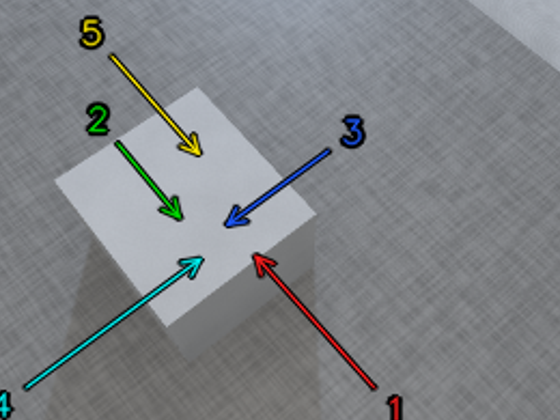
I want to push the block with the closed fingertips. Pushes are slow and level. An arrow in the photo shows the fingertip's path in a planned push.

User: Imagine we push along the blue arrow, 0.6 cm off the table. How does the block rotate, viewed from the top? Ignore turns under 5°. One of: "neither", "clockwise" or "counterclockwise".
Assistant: neither
